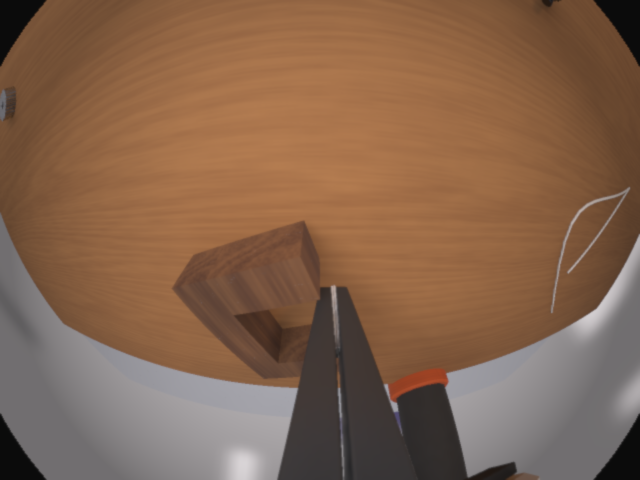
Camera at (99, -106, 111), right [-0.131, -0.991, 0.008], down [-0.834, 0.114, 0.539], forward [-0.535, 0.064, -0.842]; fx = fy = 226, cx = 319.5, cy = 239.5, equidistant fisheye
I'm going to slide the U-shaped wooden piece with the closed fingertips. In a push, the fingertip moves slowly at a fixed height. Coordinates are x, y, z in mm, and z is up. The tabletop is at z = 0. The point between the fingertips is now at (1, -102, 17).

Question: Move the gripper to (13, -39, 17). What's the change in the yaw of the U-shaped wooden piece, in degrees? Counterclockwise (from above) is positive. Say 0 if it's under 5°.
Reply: 27

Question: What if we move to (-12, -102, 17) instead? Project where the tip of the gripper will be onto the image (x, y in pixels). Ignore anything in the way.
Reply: (334, 306)

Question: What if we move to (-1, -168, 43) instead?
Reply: (451, 310)

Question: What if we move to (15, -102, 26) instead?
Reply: (331, 285)

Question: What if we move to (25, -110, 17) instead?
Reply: (343, 259)

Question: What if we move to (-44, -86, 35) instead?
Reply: (316, 355)

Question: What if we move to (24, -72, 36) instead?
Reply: (267, 294)
